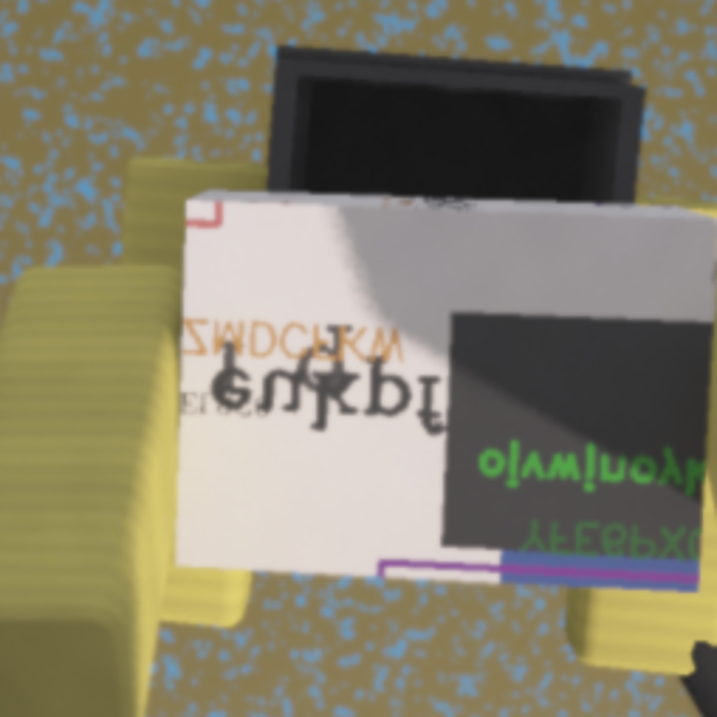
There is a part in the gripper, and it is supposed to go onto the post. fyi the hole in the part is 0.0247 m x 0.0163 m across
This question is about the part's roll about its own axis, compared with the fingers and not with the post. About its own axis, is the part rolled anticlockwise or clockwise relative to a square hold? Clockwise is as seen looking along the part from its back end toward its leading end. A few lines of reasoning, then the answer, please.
Across its leading end, its midline runs from [203, 352] to [667, 372]
Square in the fingers, that would run from [203, 364] to [668, 360]
So it's rolled about 3° clockwise
Answer: Clockwise
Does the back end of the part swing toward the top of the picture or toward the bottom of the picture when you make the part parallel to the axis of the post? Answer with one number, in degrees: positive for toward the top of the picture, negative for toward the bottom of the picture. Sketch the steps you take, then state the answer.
Leading end at [433, 362]
10 mm back along its center line: [438, 383]
If it were straight, that would be at [435, 383]
The difference has a component of 0.4 px toward the bottom of the picture
At about 17.02 px/mm, that's 0.4 / 17.02 = 0.0 mm
Its back end leans asin(0.0 / 10) = 0° that way
Answer: 0
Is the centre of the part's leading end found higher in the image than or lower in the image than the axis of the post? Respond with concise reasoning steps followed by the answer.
Leading end at [433, 362], post at [449, 188]
Gap along the axis ≈ 0.4 mm
Pushed straight on, it lands at [433, 361]
Its miss has a component of 173.3 px toward the bottom of the picture
Scale that way ≈ 15.76 px/mm
Offset = 173.3 / 15.76 = 11.0 mm
Answer: Lower
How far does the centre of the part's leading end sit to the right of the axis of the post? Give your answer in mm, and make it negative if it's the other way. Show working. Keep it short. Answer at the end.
Leading end at [433, 362], post at [449, 188]
Gap along the axis ≈ 0.4 mm
Pushed straight on, it lands at [433, 361]
Its miss has a component of 14.5 px to the left
Scale that way ≈ 15.95 px/mm
Offset = 14.5 / 15.95 = 0.9 mm
Answer: -0.9
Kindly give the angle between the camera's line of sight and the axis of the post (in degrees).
2°
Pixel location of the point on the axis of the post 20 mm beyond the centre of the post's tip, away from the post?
[458, 201]
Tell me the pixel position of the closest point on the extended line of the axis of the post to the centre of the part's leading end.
[449, 188]
